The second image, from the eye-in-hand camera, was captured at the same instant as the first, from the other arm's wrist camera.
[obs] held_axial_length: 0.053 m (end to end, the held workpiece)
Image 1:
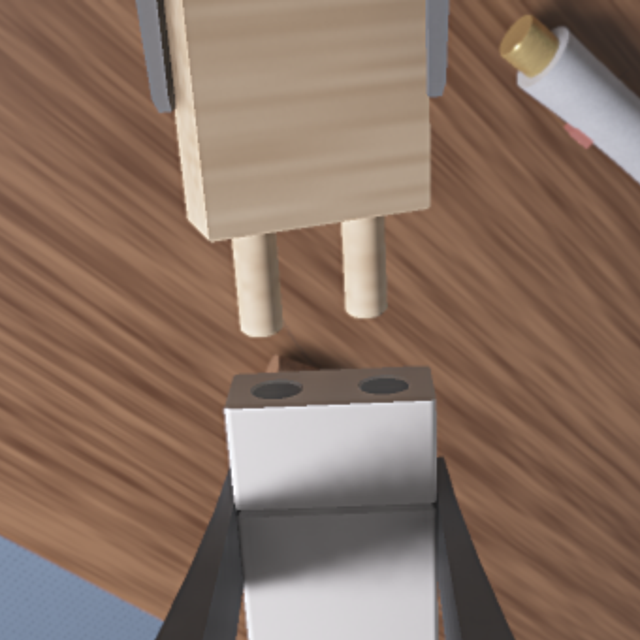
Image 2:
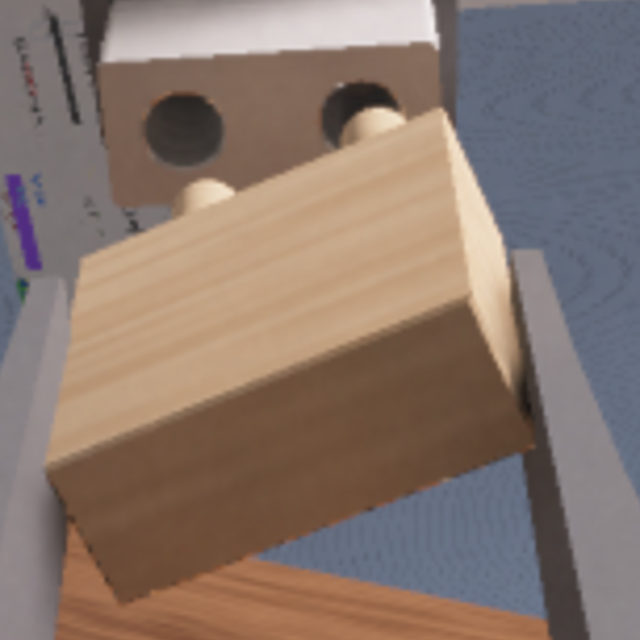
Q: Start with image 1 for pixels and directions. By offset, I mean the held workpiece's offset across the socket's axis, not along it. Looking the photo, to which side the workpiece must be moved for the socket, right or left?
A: Right
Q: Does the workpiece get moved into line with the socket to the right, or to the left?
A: right
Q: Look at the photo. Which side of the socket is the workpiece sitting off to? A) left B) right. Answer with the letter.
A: A
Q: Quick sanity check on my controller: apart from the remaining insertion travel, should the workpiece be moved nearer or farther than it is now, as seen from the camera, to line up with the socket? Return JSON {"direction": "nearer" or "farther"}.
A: {"direction": "nearer"}
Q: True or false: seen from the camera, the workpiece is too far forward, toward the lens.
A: False
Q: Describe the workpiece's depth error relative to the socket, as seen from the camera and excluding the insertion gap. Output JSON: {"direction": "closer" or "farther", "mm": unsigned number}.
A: {"direction": "farther", "mm": 1}
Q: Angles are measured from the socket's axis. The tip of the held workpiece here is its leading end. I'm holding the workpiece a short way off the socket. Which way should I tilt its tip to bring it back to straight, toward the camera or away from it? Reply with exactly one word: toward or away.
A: toward
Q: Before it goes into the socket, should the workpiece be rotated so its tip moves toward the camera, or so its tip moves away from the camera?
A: It should be rotated so its tip moves toward the camera.
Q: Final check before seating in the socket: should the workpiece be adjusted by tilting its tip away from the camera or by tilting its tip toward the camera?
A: It should be adjusted by tilting its tip 2° toward the camera.
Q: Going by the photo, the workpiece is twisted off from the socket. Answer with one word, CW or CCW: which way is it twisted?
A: CCW
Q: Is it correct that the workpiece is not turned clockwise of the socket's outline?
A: Yes
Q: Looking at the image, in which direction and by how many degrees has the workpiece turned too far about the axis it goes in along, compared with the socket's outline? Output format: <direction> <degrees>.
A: counterclockwise 21
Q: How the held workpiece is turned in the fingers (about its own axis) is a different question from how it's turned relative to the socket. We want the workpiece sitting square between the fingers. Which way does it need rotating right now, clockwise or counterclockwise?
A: It needs rotating clockwise, by 21°.
